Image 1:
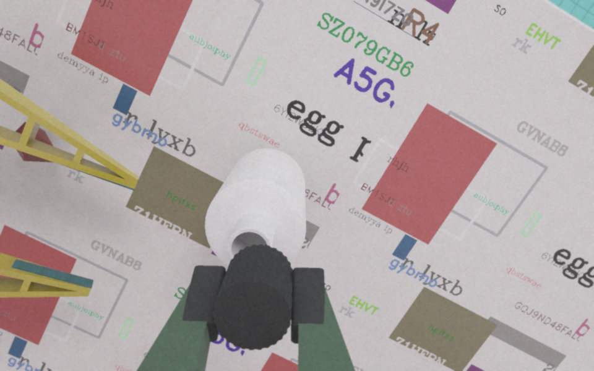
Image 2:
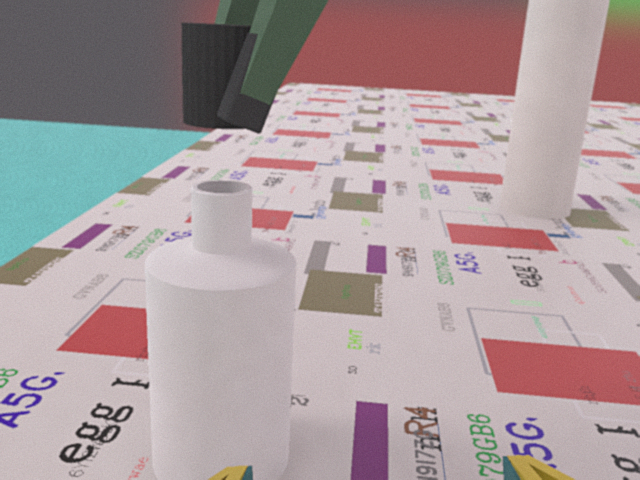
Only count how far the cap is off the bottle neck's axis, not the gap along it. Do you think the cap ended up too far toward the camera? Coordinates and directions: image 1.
No

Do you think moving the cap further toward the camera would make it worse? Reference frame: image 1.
No

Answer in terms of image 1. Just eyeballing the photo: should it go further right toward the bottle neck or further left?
It should go further left.

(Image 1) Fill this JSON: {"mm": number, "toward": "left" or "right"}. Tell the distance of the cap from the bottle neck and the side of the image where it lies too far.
{"mm": 6.1, "toward": "right"}

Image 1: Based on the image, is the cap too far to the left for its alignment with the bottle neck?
No
